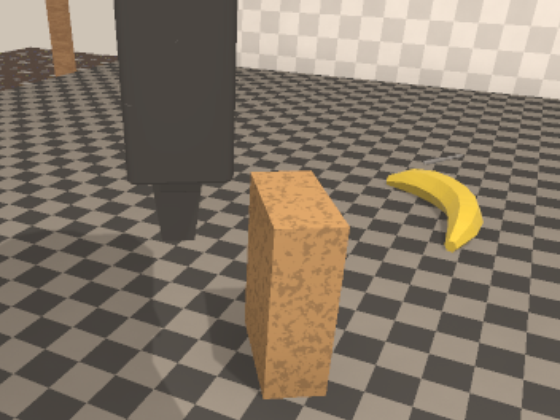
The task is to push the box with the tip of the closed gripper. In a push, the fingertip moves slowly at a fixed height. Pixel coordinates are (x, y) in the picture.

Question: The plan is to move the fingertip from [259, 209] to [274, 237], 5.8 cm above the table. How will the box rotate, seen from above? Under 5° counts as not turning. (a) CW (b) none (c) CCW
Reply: b
